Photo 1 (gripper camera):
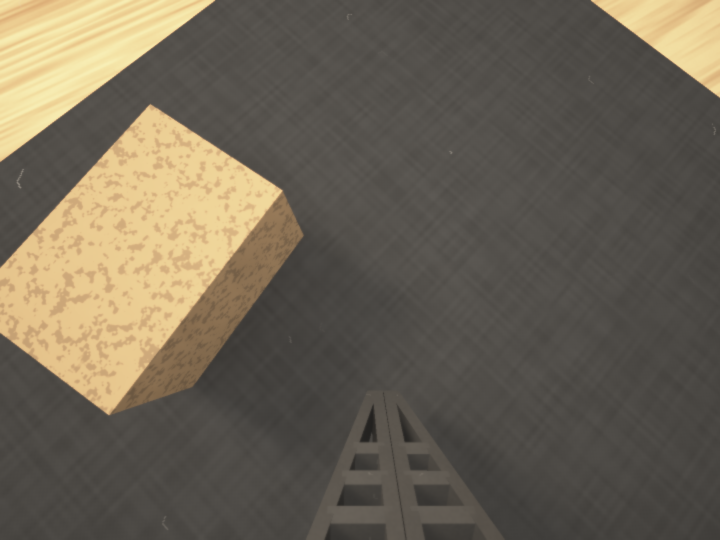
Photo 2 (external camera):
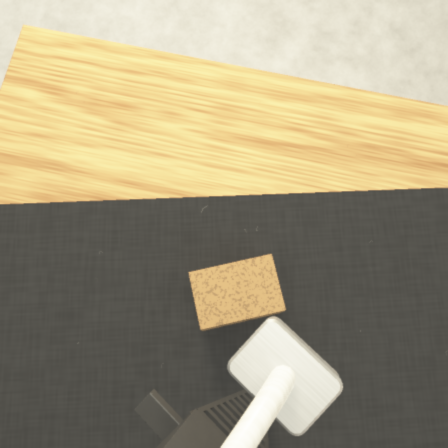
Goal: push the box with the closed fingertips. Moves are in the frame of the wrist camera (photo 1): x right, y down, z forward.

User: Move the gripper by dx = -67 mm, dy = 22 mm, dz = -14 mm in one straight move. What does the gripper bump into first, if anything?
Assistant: Nothing

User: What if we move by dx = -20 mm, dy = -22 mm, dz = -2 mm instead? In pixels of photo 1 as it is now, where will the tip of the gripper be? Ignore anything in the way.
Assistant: (317, 334)
